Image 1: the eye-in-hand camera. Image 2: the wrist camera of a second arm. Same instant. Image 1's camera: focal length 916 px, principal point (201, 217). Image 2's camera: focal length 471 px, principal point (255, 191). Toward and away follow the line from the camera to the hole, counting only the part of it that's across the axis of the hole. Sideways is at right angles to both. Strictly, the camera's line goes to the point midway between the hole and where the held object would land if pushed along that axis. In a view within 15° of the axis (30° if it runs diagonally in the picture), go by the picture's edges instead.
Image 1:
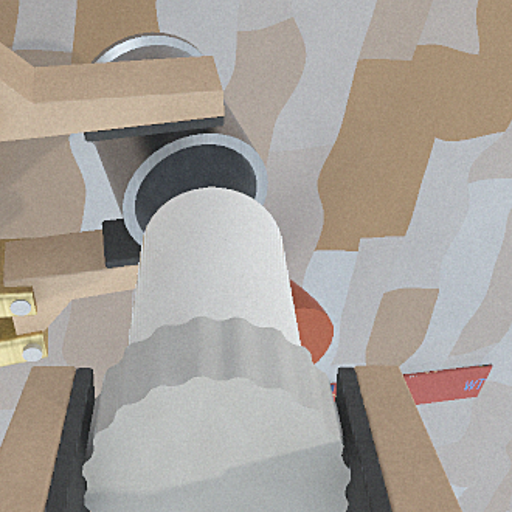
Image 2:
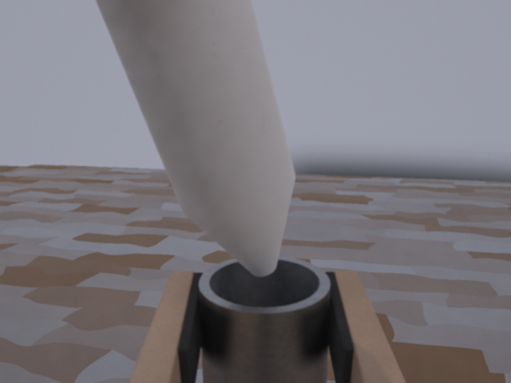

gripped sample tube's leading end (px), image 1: (211, 201)
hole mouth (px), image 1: (196, 198)
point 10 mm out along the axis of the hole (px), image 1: (211, 227)
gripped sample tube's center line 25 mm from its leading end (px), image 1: (212, 256)
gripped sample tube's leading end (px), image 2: (263, 267)
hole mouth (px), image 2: (264, 280)
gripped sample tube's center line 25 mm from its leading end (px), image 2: (235, 182)
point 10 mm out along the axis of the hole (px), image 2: (264, 241)
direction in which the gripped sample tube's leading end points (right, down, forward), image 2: [0.25, 0.83, 0.50]
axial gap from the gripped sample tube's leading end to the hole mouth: 2.3 mm
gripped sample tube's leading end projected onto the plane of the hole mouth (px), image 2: (263, 275)
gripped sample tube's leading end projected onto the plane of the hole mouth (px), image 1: (208, 195)
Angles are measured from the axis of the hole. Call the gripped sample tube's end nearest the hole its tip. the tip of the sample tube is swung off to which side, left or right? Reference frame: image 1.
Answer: right
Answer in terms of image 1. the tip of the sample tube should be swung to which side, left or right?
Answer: left
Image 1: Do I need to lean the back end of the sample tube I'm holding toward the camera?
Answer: No.
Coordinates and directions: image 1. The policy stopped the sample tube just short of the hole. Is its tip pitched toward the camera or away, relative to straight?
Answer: Its tip is pitched away from the camera.
